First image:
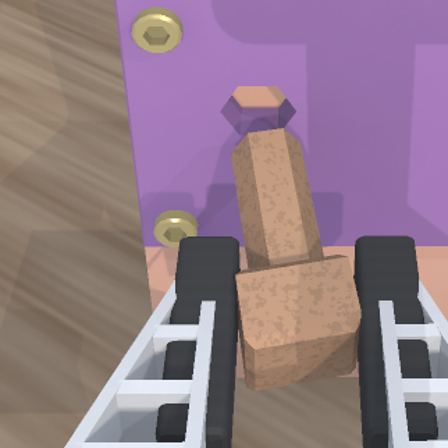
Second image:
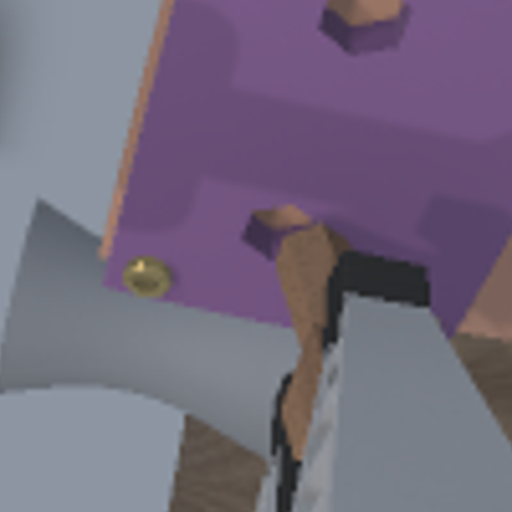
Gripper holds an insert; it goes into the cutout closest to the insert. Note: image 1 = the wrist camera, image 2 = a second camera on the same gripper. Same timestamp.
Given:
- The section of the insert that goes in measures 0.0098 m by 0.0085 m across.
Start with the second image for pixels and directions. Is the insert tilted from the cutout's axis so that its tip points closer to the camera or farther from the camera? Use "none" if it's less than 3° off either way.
farther
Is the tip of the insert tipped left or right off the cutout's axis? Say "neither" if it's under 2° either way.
left
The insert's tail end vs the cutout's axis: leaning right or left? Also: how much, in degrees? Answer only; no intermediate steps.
right, 14°
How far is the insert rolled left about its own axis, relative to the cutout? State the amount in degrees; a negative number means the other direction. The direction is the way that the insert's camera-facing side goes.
0
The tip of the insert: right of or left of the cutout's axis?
right
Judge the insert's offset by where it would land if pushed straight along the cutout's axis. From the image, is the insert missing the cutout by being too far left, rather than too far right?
No
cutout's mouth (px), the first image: [258, 111]
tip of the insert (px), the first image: [265, 148]
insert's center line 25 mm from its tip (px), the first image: [296, 321]
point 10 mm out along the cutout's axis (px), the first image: [255, 163]
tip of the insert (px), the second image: [311, 253]
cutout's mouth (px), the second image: [281, 233]
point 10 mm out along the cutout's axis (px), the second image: [278, 291]
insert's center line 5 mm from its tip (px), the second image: [320, 278]
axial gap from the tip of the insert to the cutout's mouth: 3 mm
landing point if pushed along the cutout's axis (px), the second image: [312, 234]
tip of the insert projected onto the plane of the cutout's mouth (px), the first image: [266, 131]
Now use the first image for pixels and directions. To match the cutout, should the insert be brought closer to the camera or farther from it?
Closer
